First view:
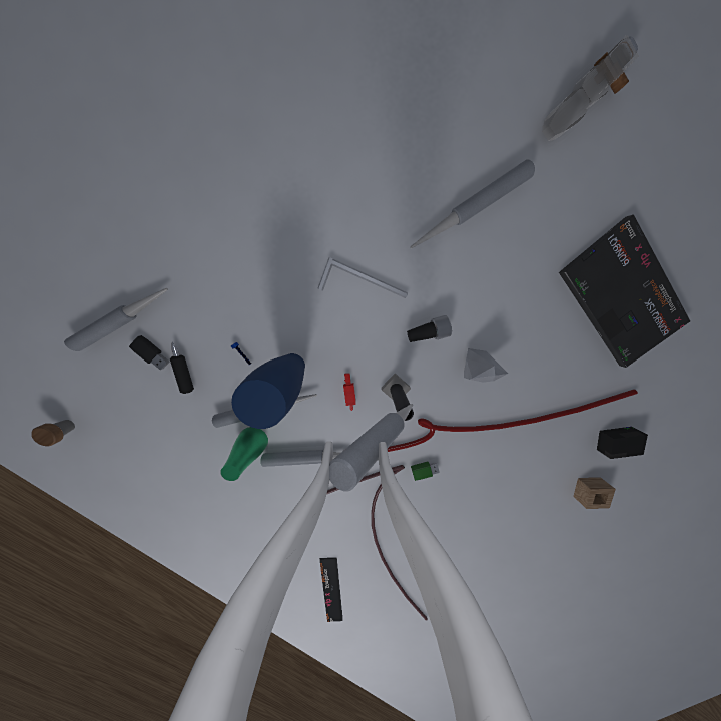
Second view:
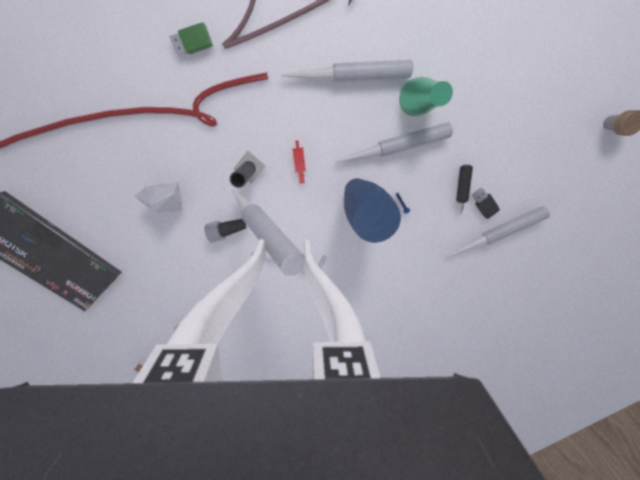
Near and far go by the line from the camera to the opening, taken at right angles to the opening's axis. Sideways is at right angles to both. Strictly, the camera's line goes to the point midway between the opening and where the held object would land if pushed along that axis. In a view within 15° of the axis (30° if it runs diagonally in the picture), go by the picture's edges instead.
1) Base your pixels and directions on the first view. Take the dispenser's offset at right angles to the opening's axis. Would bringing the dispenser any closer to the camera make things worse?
Yes
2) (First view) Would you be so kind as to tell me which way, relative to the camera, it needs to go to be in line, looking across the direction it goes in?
Away from the camera
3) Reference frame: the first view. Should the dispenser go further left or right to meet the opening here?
left
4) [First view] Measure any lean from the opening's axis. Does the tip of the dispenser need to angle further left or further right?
Further left
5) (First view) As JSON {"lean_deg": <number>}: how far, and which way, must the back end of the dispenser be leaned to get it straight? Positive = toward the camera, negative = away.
{"lean_deg": -20}
